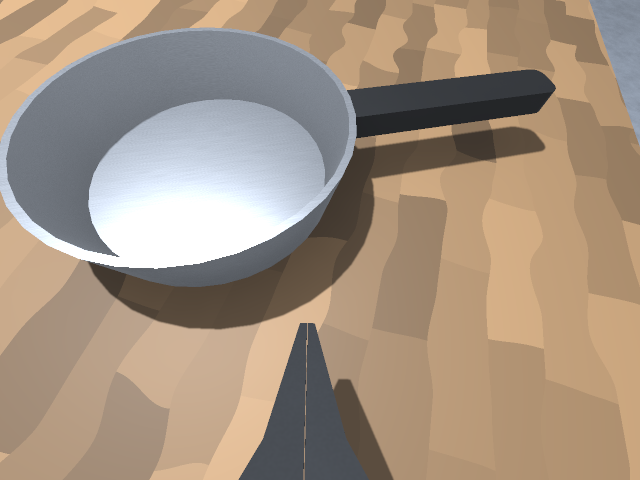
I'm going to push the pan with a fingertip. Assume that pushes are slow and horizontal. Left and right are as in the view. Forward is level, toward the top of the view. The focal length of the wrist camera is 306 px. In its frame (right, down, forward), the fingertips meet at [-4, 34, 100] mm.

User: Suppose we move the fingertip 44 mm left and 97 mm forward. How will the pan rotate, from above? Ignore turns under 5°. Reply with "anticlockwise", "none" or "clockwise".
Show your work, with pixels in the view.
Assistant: The push goes from [306, 344] to [219, 133].
In the view, it goes mostly up.
The center of mass is at [223, 156]. Projected to the push's height, it's at [211, 121].
The push's line passes through the center of mass.
Pushing up, through the center of mass, slides it with almost no turn.
Answer: none

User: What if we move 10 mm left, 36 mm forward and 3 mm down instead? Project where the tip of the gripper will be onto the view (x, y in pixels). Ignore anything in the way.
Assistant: [282, 250]

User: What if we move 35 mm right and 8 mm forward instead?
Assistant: [410, 320]
